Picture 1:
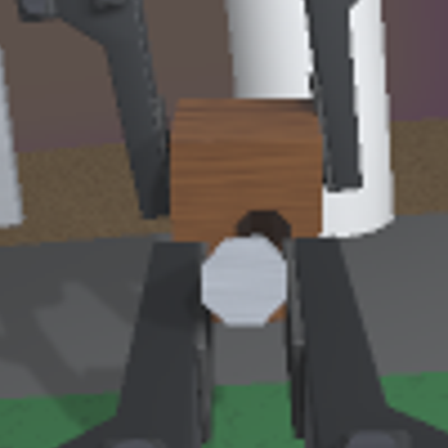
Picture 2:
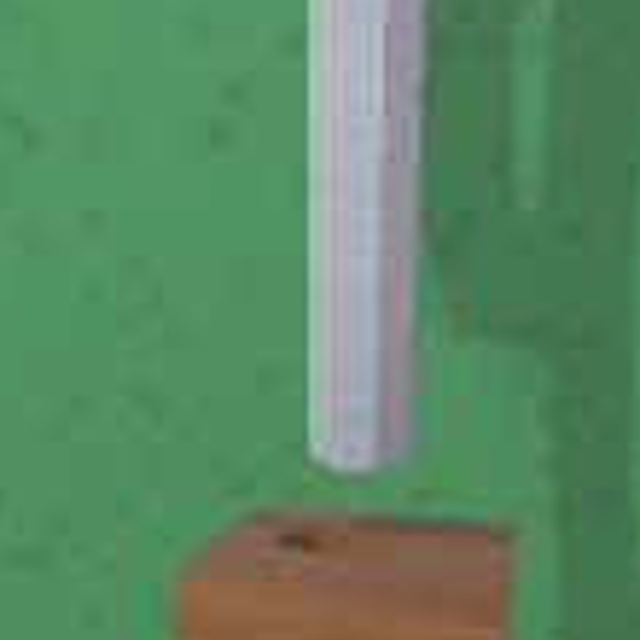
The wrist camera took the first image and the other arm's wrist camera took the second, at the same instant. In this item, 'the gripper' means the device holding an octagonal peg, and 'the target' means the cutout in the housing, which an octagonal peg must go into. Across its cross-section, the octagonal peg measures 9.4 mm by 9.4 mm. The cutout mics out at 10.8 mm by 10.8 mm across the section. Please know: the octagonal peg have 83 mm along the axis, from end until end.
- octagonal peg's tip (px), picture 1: [252, 261]
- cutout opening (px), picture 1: [263, 236]
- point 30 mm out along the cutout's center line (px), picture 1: [266, 302]
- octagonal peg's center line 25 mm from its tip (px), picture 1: [251, 266]
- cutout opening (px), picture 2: [332, 541]
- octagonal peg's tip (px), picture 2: [359, 447]
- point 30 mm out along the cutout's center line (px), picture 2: [346, 233]
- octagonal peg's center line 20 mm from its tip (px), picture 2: [363, 255]
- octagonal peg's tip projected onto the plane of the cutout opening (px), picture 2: [355, 540]
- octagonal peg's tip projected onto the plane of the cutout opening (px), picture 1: [252, 243]

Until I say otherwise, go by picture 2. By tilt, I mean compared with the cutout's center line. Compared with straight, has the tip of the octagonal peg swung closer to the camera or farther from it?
farther

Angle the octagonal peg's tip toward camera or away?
toward

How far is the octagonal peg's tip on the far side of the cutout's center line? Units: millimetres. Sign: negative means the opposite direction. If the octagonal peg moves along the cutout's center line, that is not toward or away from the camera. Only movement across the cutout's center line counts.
1.1

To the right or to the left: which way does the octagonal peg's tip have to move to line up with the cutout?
left

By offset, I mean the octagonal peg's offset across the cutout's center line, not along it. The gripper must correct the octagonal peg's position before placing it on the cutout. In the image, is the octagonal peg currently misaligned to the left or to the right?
To the right

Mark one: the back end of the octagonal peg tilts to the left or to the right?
left

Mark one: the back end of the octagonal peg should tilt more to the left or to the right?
right
